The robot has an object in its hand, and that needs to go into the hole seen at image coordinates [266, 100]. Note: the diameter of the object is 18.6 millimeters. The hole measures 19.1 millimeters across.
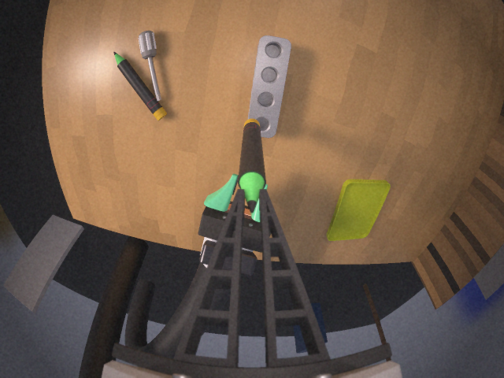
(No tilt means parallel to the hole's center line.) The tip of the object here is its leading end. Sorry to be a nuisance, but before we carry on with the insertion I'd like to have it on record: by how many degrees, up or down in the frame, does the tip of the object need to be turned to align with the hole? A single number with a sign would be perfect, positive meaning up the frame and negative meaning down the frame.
-3°
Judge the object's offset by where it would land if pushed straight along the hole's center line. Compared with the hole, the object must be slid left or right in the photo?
Right
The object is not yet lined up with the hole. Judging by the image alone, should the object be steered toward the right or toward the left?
Toward the right
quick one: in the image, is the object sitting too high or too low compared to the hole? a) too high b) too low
b
